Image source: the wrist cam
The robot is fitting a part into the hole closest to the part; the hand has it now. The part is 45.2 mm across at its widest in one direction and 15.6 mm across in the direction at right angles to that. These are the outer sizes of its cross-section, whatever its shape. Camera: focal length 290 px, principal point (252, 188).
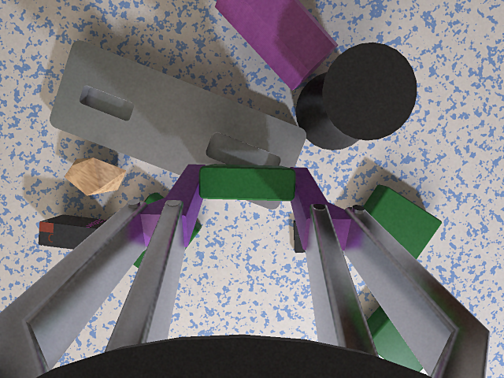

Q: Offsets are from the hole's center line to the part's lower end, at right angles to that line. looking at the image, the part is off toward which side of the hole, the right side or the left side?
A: the right side
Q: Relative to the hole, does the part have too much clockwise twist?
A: No.
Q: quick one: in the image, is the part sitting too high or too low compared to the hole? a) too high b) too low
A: b
